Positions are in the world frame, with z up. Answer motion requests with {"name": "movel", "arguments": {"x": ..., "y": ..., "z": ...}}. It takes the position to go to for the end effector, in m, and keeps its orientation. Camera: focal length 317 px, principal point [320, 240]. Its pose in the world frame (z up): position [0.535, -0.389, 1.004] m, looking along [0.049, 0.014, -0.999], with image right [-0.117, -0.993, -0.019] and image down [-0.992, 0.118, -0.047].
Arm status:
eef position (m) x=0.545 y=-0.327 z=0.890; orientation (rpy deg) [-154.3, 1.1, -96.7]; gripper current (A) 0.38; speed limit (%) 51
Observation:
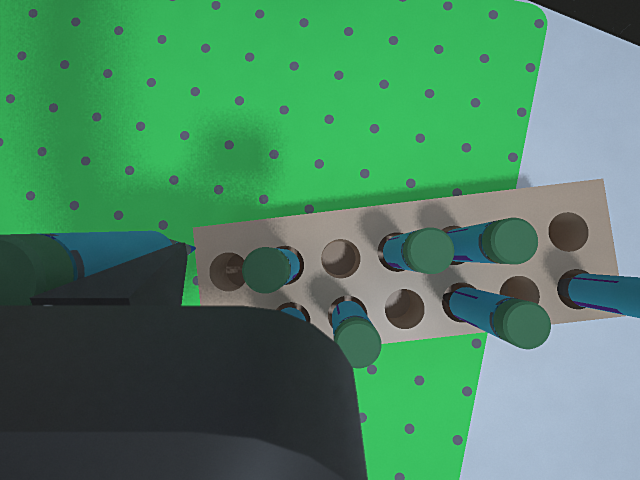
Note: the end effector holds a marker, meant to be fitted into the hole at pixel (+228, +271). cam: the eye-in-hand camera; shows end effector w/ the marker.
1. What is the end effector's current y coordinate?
-0.327

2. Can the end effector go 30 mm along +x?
{"name": "movel", "arguments": {"x": 0.575, "y": -0.327, "z": 0.890}}

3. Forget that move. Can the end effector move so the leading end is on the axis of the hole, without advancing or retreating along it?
{"name": "movel", "arguments": {"x": 0.532, "y": -0.333, "z": 0.890}}
